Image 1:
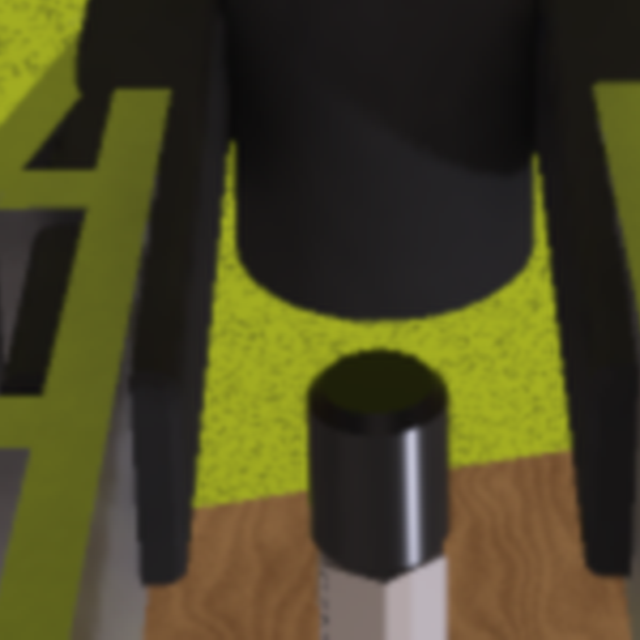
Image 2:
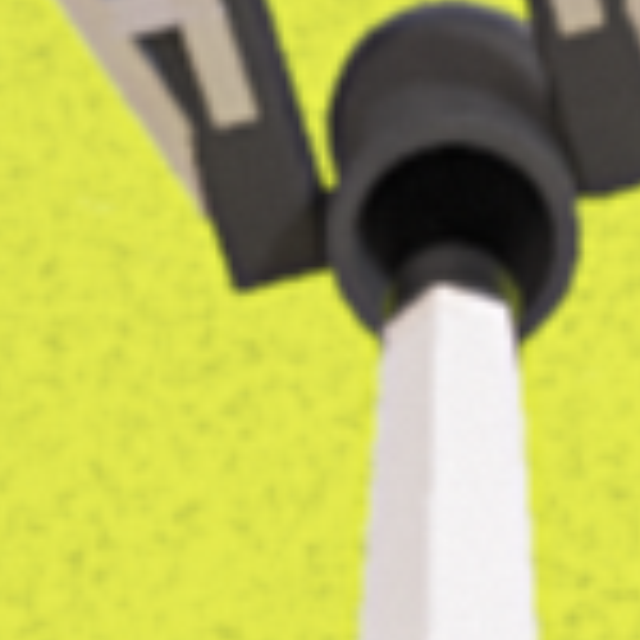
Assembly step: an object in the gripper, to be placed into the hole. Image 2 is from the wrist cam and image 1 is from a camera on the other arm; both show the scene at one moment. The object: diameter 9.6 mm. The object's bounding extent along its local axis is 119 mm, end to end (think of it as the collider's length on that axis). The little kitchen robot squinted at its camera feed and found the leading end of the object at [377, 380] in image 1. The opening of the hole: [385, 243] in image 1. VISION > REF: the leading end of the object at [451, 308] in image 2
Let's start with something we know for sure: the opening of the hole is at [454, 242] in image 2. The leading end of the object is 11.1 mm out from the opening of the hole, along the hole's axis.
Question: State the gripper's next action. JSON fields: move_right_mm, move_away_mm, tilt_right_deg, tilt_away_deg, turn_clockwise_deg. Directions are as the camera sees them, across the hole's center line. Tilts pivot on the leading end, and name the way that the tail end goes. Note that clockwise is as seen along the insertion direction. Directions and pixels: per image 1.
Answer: {"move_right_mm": 0.8, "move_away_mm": -2.0, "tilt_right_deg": 0, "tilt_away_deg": 0, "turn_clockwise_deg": 0}
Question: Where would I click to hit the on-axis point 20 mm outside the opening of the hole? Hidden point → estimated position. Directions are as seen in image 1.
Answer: [391, 517]
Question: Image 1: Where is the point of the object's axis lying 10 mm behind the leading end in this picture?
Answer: [379, 513]
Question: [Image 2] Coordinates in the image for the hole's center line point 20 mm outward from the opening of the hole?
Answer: [455, 311]
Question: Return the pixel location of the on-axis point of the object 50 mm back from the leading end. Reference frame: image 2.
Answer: [450, 532]
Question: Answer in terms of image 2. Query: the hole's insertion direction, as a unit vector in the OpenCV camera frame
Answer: [-0.03, -0.25, 0.97]
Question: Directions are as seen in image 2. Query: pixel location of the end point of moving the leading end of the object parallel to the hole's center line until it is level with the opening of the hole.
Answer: [451, 270]
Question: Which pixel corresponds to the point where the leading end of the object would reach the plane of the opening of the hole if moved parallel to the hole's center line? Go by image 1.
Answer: [373, 228]
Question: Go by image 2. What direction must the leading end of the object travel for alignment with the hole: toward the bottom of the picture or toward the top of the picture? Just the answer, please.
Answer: up
